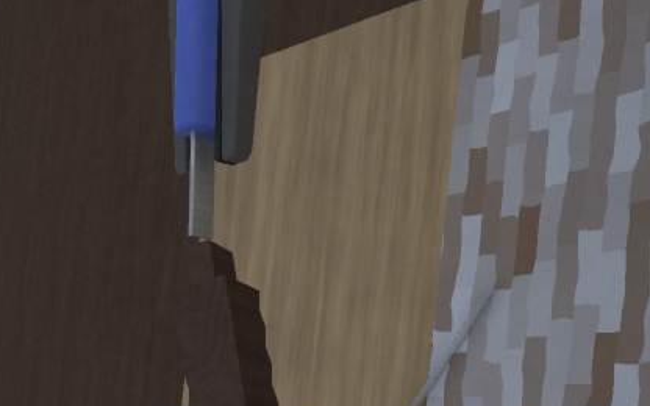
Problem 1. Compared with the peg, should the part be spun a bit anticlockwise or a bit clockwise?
anticlockwise
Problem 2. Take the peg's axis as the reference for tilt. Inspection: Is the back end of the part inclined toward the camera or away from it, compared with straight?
The back end is inclined 13° toward the camera.
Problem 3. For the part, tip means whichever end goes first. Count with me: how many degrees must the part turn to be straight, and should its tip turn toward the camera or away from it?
13 degrees, toward the camera.
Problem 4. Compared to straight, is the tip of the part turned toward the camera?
No
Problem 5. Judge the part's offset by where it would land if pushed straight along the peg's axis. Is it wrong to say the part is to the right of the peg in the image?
No
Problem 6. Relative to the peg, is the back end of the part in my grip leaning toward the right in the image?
Yes
